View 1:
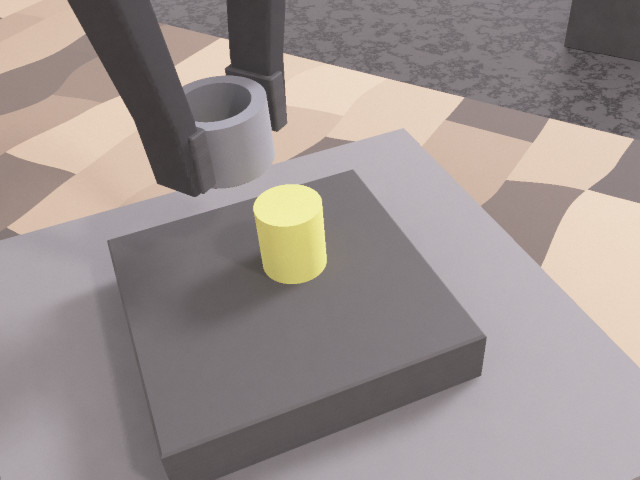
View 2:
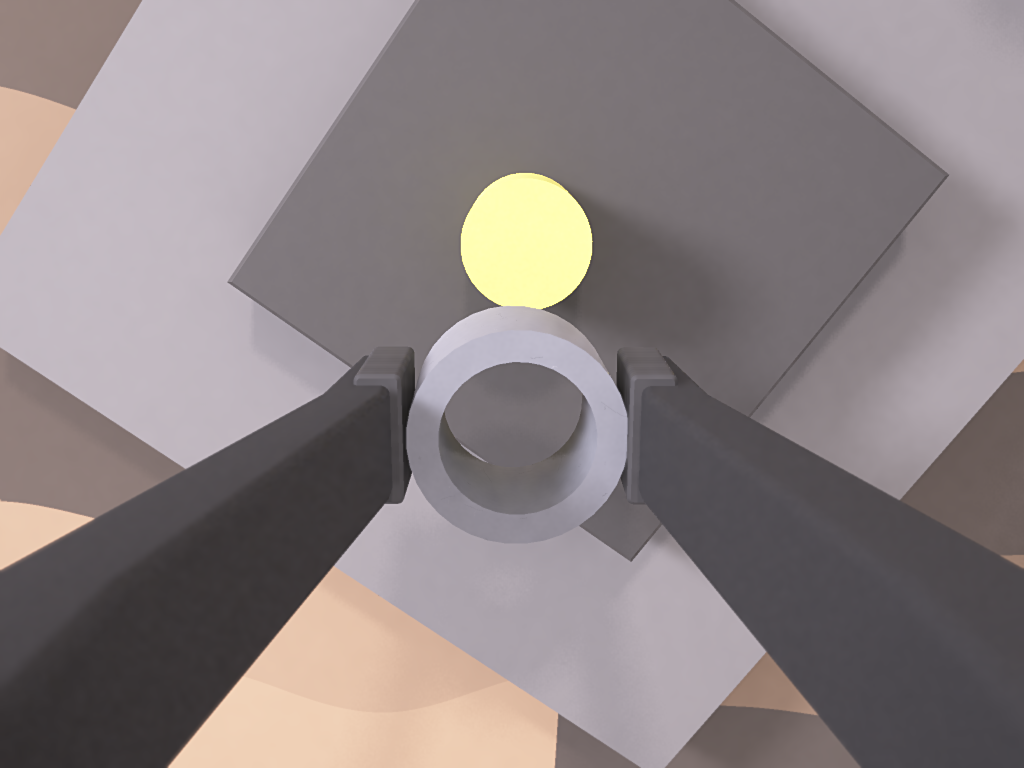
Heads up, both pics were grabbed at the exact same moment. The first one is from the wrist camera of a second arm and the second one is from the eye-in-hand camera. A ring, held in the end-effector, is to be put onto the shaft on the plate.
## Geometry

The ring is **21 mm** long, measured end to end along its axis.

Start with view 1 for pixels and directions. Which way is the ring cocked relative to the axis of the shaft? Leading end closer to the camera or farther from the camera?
Farther
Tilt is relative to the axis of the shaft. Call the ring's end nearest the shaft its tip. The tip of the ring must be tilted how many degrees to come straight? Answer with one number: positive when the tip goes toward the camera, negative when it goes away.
+2°
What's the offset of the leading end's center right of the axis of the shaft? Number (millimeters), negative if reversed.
-16.9
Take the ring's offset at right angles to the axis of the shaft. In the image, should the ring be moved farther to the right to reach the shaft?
Yes
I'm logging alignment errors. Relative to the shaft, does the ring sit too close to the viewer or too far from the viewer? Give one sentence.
It sits too far from the viewer.
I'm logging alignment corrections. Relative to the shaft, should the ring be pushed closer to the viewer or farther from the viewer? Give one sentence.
It should be pushed closer to the viewer.
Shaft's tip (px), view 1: (287,204)
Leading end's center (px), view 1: (227,159)
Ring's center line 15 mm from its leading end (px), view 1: (218,119)
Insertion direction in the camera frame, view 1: [0.07, 0.75, 0.66]
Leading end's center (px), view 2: (512,401)
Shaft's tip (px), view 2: (526,245)
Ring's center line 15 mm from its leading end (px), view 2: (516,427)
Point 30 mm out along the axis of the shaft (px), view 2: (528,269)
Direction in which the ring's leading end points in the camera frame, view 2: [-0.04, -0.23, 0.97]
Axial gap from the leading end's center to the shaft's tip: 8.7 mm
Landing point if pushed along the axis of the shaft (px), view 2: (513,387)
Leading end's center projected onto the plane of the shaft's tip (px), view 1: (231,180)
